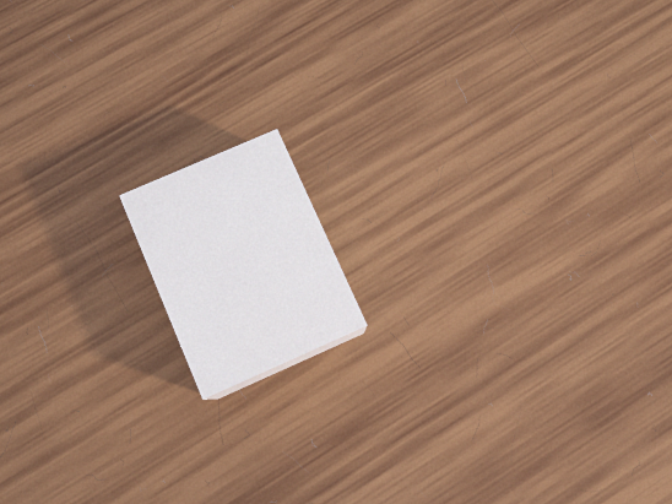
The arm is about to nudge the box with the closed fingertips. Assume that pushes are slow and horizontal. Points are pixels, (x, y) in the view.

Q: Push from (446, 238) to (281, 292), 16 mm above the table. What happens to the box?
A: It slides, and turns clockwise by about 25° (seen from above).
